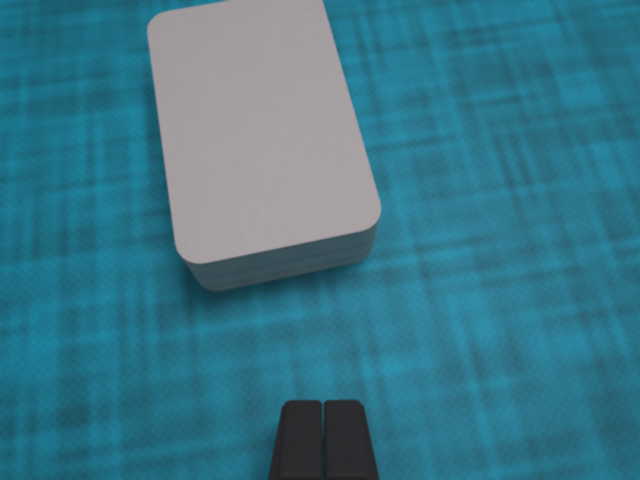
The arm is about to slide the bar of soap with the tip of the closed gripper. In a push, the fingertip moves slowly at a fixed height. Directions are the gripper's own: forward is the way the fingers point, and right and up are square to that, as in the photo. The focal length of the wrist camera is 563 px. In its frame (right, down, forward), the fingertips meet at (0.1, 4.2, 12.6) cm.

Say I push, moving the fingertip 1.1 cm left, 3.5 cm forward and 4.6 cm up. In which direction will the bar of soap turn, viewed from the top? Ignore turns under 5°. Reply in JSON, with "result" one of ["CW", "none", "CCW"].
{"result": "none"}

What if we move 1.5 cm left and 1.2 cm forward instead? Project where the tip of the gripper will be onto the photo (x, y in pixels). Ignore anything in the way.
(263, 398)
